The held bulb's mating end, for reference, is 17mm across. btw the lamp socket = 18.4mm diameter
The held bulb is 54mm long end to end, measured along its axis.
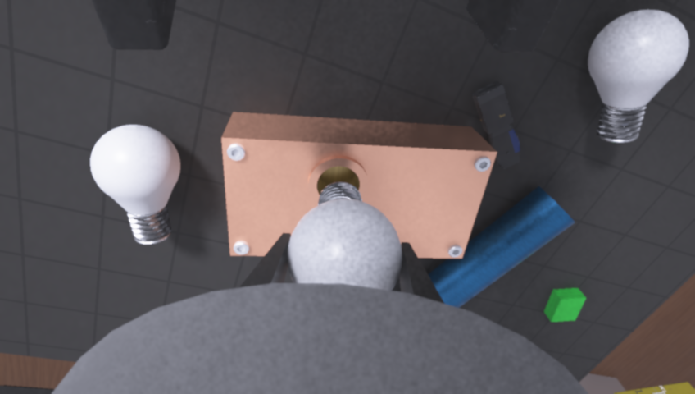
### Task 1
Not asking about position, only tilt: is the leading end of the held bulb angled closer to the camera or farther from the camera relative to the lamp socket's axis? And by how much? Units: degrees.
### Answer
6.8 degrees farther
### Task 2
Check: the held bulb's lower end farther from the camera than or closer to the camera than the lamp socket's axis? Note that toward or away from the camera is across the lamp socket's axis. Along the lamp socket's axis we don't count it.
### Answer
Closer
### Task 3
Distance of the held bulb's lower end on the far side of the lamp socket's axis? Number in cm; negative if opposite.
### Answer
-0.25
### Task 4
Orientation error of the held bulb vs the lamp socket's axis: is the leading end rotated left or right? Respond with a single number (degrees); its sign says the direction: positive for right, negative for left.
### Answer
1.6
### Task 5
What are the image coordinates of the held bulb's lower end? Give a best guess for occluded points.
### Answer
(339, 200)
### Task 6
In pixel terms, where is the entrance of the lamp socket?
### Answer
(338, 185)
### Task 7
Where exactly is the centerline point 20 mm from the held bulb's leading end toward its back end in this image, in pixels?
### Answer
(342, 226)
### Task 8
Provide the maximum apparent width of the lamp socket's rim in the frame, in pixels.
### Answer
43
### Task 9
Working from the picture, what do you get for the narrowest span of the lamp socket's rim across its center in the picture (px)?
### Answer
37
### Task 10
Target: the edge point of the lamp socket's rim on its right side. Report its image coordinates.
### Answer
(359, 182)
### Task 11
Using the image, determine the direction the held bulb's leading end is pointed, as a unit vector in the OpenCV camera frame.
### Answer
[-0.06, -0.42, 0.90]
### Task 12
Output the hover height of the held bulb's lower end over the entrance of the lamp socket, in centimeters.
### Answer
1.60
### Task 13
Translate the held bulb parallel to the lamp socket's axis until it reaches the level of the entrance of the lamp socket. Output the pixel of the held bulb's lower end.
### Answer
(336, 180)
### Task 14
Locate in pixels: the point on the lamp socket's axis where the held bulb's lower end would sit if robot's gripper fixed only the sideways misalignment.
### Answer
(341, 206)
